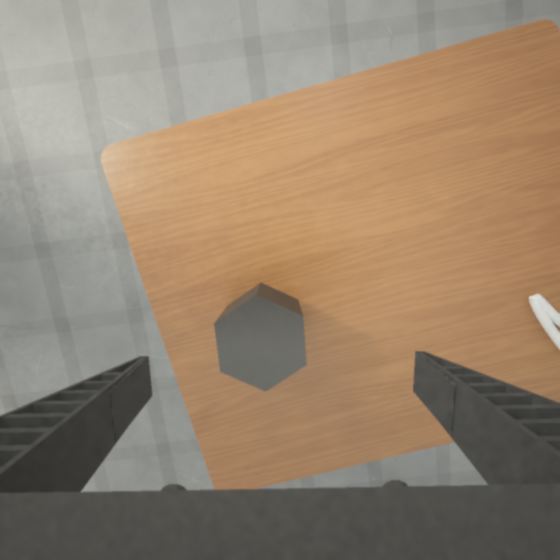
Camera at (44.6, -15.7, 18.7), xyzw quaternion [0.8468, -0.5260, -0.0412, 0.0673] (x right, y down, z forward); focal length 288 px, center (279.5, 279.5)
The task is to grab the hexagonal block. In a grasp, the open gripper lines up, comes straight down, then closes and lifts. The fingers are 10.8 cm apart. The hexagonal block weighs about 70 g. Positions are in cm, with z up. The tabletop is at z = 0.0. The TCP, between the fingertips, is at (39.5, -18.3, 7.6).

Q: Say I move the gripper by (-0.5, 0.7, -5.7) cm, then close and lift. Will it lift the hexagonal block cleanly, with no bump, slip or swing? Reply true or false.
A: true

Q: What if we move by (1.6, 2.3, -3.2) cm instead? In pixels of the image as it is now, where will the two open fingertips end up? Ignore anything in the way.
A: (148, 300) and (361, 297)

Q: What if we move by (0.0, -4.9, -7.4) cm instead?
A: (267, 353) and (426, 350)

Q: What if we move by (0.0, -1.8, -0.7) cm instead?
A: (195, 385) and (441, 380)
